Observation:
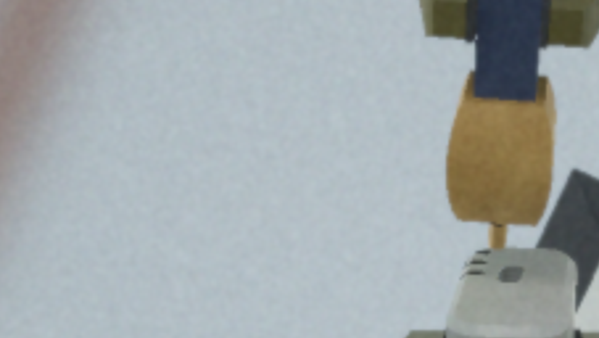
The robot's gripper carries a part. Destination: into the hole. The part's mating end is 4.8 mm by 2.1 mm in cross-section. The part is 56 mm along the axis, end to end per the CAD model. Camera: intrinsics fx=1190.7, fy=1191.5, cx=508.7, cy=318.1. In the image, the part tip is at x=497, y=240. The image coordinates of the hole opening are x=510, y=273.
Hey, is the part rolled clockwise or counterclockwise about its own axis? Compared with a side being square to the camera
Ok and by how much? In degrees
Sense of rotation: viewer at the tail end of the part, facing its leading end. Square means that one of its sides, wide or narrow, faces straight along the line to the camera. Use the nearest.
Unclear from this view: somewhere between 19 degrees clockwise and 11 degrees counterclockwise. A closer look or another angle would help.
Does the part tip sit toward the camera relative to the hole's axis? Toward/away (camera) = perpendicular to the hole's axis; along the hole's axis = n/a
Yes
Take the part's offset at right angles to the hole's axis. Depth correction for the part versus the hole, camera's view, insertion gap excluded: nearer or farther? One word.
farther
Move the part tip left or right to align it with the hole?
Right
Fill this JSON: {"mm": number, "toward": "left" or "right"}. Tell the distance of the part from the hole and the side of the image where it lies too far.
{"mm": 1.6, "toward": "left"}
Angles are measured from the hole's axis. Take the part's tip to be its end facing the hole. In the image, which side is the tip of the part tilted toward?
Left
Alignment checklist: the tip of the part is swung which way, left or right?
left
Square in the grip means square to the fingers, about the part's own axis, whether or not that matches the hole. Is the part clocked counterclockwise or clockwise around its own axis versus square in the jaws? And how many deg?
Hard to tell from this view: somewhere between 16 degrees clockwise and 14 degrees counterclockwise. I'd look again from closer, or from another side.
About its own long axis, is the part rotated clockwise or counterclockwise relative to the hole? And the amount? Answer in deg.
Hard to tell from this view: somewhere between 7 degrees clockwise and 23 degrees counterclockwise. A closer look or another angle would help.
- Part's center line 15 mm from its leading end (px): x=504, y=119
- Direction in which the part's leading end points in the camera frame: [-0.06, 0.85, 0.52]
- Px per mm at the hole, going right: 8.3
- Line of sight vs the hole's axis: 67 degrees
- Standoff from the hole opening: 5.6 mm
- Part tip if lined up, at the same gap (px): x=510, y=230
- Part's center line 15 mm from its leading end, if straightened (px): x=497, y=114
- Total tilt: 7 degrees
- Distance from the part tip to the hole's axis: 3.5 mm
